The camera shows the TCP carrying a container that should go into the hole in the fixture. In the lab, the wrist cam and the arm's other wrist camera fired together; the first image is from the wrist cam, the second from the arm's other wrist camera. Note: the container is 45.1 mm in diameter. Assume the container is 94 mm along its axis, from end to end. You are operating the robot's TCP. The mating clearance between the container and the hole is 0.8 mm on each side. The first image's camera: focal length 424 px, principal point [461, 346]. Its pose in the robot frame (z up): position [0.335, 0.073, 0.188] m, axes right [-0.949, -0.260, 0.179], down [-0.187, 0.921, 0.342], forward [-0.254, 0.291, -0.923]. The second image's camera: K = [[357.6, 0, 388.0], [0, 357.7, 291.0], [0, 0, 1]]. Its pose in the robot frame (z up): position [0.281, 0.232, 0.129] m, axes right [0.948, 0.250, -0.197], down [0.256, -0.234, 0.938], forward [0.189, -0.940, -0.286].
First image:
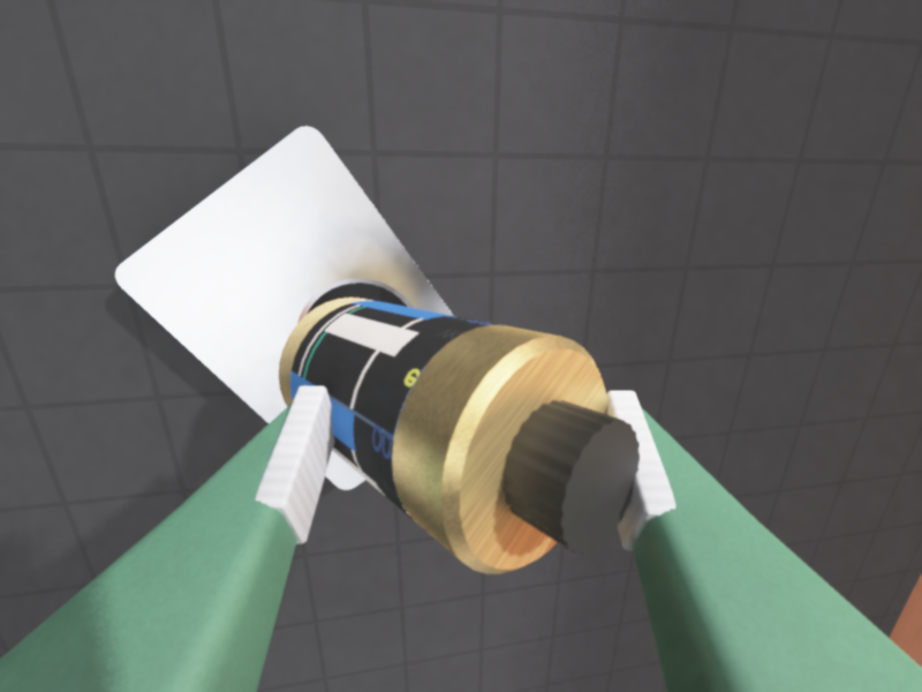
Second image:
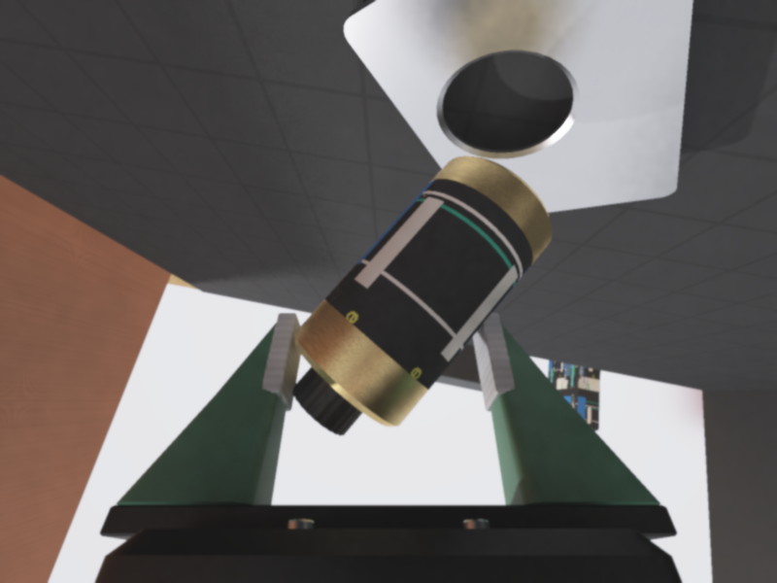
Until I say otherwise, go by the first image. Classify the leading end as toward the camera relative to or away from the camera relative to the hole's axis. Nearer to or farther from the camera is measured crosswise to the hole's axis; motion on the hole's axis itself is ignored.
toward

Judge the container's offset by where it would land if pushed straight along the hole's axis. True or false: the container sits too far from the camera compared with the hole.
False

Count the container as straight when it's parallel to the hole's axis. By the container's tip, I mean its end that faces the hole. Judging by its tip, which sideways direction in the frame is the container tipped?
Left

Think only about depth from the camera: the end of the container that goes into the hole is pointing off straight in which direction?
Away from the camera
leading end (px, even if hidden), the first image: [348, 366]
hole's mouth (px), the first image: [361, 339]
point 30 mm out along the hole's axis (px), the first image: [357, 368]
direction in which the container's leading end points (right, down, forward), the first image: [-0.64, -0.17, 0.75]
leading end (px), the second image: [497, 203]
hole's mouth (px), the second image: [503, 114]
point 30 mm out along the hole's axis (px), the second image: [494, 182]
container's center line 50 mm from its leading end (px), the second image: [406, 309]
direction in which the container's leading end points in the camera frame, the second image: [0.65, -0.75, 0.12]
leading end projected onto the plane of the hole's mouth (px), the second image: [507, 122]
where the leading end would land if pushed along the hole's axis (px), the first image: [353, 332]

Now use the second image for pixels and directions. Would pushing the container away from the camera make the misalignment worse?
Yes

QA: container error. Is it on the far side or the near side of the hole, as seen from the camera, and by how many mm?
Far side, 4.0 mm
